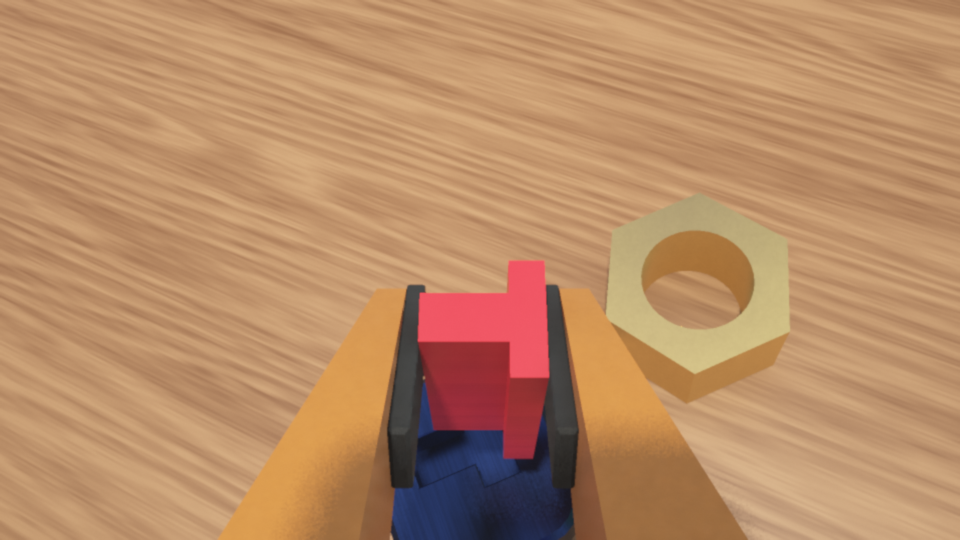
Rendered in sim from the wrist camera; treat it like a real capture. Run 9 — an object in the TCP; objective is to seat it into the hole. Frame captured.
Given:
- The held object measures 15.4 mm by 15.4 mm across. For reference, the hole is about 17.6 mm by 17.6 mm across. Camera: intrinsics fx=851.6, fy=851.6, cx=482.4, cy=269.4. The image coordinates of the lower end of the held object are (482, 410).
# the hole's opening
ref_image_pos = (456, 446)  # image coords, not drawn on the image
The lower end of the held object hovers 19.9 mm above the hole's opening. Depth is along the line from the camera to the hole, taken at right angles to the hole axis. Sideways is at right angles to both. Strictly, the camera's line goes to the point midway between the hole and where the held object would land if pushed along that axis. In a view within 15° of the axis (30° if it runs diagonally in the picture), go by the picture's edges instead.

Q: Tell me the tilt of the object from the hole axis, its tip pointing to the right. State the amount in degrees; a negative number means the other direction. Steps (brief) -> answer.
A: Tip at (482, 410)
30 mm back along its center line: (482, 336)
If it were straight, that would be at (452, 339)
The difference has a component of 27.8 px to the right
At about 7.85 px/mm, that's 27.8 / 7.85 = 3.5 mm
Its rear end leans asin(3.5 / 30) = 7° that way, so its tip points to the left
Answer: -7
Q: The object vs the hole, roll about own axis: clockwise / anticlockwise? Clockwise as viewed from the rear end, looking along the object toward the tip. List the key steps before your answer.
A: Across its tip, its midline runs from (434, 410) to (531, 410)
Matched to the hole, that would run from (437, 428) to (527, 393)
So it's rolled about 22° clockwise
Answer: Clockwise
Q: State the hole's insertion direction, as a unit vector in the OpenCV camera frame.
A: [0.13, 0.45, 0.88]
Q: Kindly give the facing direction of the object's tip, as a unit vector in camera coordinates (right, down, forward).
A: [0.00, 0.46, 0.89]
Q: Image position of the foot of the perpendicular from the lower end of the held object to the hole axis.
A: (436, 413)
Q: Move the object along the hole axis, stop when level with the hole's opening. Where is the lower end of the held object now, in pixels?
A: (497, 444)
